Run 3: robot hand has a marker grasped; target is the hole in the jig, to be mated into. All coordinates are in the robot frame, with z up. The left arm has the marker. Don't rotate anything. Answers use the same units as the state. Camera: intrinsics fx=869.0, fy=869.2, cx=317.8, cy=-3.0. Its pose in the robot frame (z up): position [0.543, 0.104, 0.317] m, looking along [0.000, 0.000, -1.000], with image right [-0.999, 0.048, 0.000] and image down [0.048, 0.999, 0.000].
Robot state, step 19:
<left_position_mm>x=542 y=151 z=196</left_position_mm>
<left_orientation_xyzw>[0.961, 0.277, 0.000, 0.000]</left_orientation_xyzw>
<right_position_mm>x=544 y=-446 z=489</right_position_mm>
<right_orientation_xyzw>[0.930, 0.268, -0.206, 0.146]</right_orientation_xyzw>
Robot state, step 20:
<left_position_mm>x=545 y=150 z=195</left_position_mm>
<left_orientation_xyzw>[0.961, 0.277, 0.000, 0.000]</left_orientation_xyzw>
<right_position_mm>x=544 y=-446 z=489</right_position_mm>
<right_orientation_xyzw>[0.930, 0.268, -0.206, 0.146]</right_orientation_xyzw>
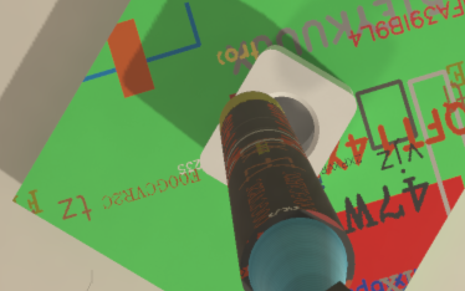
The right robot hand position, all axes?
x=544 y=-446 z=489

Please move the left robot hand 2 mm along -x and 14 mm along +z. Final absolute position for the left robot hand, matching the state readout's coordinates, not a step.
x=543 y=150 z=209

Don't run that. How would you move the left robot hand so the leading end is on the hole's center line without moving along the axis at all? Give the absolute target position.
x=538 y=156 z=195

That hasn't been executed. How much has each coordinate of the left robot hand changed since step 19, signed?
x=3 y=-1 z=-1
